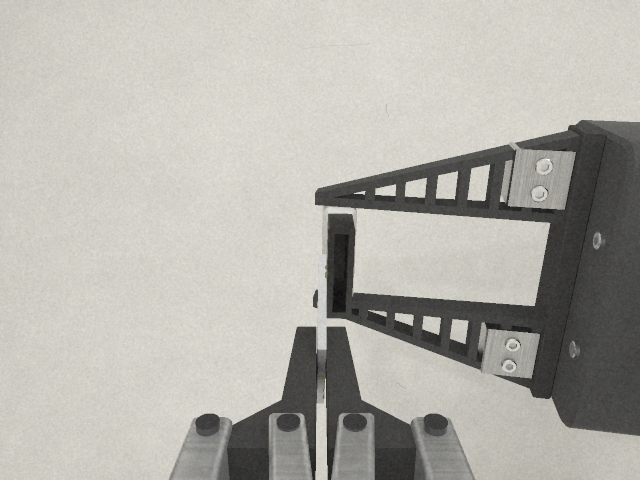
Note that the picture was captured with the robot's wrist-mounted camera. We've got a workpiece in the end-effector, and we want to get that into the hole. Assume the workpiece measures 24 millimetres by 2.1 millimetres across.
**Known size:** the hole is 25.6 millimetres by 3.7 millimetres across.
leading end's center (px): x=321, y=283
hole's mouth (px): x=340, y=275
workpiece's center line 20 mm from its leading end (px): x=321, y=338
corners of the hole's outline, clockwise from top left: x=335, y=234, x=348, y=235, x=344, y=313, x=332, y=312
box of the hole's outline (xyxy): [332, 234, 348, 313]
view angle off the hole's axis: 25 deg
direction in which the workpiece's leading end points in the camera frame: [0.01, -0.68, 0.74]
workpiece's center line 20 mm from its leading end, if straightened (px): x=322, y=317
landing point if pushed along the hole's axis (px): x=321, y=276

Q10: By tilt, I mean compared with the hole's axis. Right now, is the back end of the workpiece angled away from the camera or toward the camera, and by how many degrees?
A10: Away from the camera, 22 degrees

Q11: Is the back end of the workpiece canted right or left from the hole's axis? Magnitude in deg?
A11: 2 deg left

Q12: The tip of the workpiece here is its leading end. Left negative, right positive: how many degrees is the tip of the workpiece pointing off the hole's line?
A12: 2°

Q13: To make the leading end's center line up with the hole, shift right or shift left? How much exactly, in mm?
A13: 6 mm right

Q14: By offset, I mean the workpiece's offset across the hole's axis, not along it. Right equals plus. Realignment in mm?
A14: 6 mm

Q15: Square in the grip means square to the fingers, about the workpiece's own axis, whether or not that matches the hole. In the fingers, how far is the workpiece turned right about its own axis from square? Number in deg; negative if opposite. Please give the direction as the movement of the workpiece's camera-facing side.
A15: 1

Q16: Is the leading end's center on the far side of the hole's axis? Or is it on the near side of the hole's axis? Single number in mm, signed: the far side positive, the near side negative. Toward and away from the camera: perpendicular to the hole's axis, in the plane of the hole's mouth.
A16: 0
